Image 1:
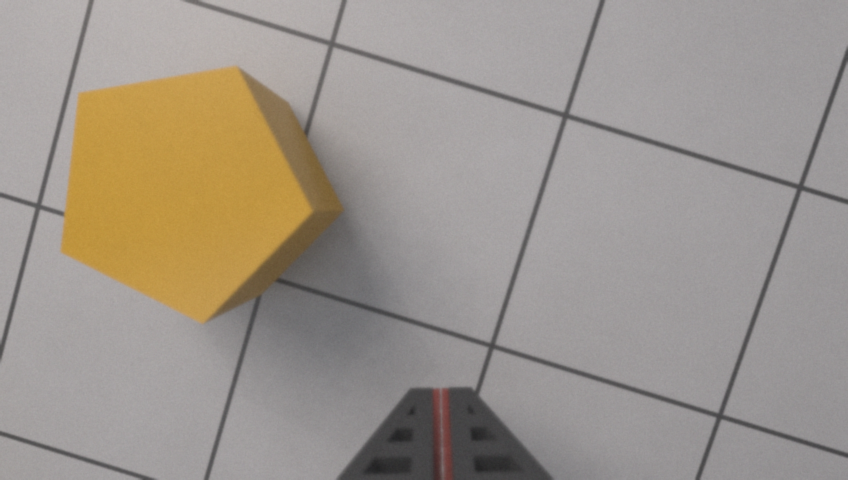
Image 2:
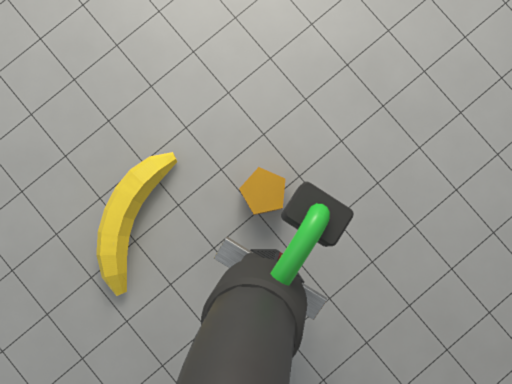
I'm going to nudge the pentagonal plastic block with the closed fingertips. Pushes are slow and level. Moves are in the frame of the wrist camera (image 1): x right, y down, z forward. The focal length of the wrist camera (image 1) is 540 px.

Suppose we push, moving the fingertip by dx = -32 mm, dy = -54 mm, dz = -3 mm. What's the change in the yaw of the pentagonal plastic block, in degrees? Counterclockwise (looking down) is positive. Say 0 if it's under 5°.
40
